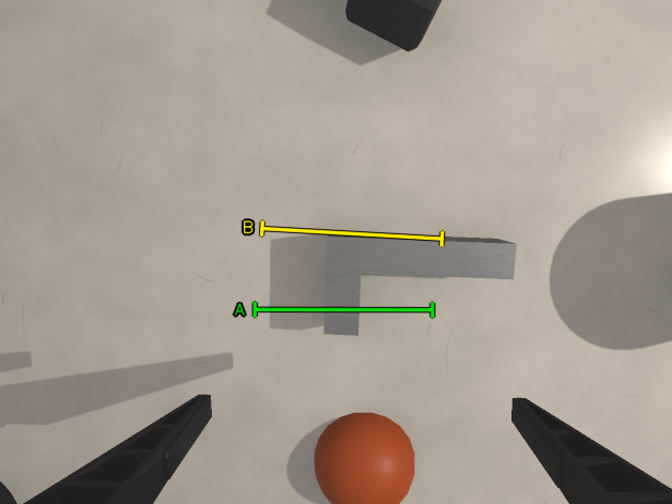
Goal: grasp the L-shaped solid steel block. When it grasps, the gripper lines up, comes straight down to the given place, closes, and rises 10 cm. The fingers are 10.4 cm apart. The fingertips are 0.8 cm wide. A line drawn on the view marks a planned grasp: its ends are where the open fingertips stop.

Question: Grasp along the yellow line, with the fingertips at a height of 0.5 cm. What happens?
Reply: A finger hits the L-shaped solid steel block on the way in.
